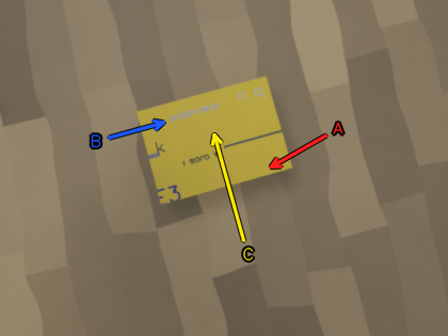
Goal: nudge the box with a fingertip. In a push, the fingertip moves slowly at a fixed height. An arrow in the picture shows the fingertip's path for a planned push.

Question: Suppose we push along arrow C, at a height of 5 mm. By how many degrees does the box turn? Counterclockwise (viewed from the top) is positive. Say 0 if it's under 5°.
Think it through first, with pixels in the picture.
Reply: The push goes from [243, 240] to [214, 135].
In the picture, it goes mostly up.
The center of mass is at [215, 141].
The push's line passes through the center of mass.
Pushing up, through the center of mass, slides it with almost no turn.
Answer: 0
